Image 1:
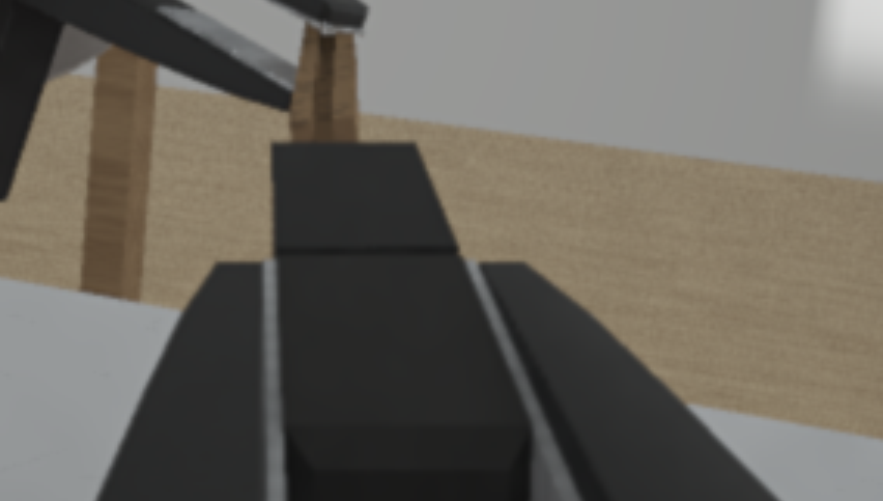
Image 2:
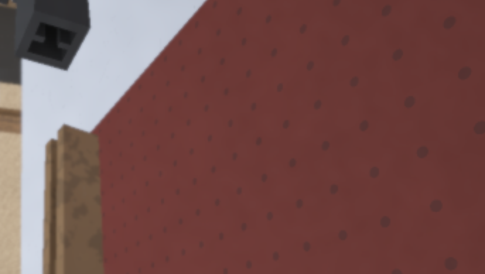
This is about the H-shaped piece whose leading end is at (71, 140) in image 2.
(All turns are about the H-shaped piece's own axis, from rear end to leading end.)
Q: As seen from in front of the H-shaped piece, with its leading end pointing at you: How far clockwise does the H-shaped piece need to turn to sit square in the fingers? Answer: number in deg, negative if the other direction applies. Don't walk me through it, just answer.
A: +26
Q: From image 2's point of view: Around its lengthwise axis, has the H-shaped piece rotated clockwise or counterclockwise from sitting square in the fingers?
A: Clockwise
